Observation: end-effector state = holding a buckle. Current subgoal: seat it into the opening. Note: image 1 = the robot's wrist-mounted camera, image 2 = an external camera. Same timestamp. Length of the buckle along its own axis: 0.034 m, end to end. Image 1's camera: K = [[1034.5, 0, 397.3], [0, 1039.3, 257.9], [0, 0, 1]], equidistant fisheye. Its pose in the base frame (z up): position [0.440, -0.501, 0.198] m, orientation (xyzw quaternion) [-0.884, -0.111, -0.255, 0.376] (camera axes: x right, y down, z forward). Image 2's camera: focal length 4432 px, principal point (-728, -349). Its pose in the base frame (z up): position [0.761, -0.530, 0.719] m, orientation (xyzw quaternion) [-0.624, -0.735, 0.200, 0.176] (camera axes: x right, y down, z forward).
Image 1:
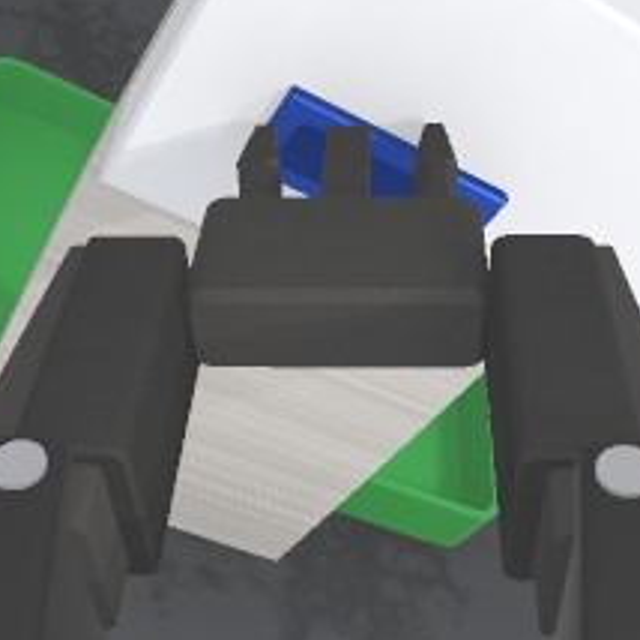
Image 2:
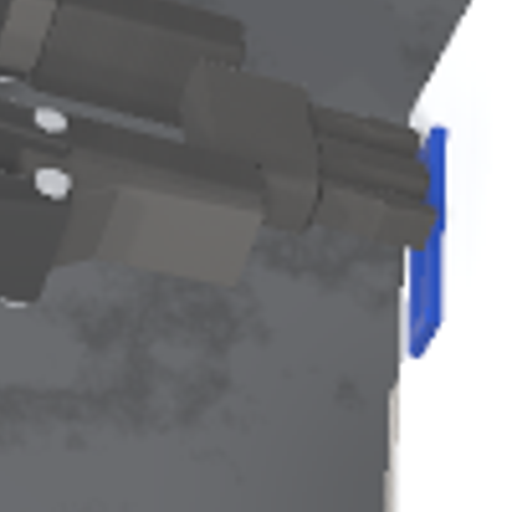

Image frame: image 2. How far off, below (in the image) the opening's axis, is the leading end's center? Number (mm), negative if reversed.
-7
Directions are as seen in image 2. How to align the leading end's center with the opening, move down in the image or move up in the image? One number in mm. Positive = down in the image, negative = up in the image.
7
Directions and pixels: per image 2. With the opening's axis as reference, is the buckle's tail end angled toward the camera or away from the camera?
toward
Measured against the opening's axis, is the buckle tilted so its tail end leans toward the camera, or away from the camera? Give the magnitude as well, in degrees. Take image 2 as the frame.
4.1 deg toward
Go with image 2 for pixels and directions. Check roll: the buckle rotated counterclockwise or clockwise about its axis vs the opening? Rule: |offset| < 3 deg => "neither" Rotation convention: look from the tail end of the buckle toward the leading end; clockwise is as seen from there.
counterclockwise
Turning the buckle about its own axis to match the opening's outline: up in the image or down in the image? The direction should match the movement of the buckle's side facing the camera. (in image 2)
down
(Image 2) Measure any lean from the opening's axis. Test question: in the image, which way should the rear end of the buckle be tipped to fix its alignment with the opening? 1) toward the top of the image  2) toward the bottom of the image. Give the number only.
2
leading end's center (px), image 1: (349, 147)
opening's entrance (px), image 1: (377, 185)
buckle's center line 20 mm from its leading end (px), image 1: (342, 246)
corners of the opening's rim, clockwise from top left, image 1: (300, 120), (479, 209), (446, 245), (271, 162)
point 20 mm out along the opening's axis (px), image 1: (373, 303)
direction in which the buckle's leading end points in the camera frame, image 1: [0.00, -0.59, 0.80]
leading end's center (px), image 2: (422, 191)
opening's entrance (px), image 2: (419, 240)
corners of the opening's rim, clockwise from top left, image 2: (427, 149), (422, 311), (410, 331), (415, 170)
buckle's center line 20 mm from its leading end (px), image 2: (287, 156)
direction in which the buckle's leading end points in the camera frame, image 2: [0.97, 0.25, -0.01]
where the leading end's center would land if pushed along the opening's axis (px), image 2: (426, 191)
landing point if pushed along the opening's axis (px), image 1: (350, 145)
